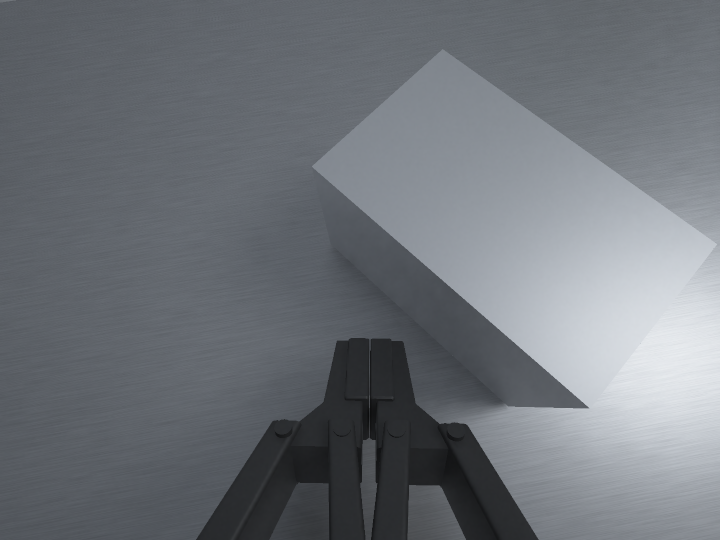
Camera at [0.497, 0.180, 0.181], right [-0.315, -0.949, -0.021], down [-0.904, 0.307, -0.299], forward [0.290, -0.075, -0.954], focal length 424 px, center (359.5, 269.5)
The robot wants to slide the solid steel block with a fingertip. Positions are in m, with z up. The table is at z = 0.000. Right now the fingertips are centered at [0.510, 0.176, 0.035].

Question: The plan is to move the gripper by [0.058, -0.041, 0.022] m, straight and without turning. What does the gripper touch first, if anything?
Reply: The solid steel block

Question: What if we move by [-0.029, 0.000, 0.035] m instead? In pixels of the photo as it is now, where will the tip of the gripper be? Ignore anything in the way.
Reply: [409, 463]

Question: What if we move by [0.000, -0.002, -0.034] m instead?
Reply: [374, 365]
